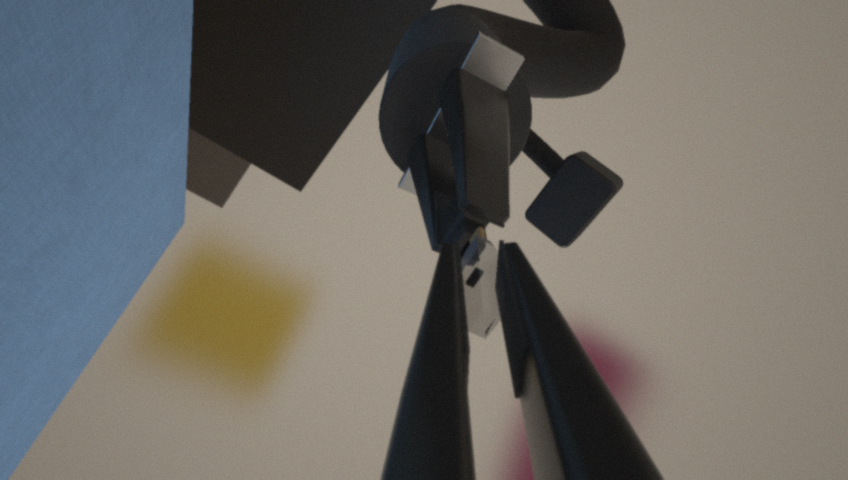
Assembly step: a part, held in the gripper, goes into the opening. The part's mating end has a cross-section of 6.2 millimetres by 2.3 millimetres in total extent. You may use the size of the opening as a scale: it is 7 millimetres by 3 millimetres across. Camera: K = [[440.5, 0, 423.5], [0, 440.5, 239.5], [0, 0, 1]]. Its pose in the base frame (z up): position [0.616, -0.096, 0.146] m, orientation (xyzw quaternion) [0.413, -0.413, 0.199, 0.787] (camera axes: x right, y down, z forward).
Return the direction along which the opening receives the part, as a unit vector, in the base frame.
[0.00, -1.00, -0.03]
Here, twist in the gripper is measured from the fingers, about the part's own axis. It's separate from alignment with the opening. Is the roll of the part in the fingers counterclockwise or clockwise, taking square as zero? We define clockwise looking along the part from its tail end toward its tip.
Clockwise
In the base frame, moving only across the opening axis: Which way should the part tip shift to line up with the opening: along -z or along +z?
+z
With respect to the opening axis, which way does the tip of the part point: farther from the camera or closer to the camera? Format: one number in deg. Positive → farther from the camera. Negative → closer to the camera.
8
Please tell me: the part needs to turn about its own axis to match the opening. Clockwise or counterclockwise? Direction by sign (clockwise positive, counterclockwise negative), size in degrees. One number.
0
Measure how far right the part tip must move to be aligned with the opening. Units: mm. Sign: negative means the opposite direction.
-3.5
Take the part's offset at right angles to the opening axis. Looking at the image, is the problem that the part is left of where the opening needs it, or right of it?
It's right of it.
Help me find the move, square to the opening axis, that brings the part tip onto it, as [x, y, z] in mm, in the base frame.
[-6.2, 0.0, 1.2]
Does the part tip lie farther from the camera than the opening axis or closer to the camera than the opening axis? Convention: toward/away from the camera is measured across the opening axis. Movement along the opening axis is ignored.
Closer
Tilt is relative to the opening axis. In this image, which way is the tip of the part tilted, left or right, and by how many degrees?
Right, 2 degrees
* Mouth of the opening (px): (467, 249)
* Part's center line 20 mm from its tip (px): (479, 271)
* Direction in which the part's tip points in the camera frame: [0.07, -0.49, 0.87]
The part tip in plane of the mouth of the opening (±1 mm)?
Yes
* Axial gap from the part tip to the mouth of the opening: 0.5 mm
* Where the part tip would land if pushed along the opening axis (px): (476, 234)
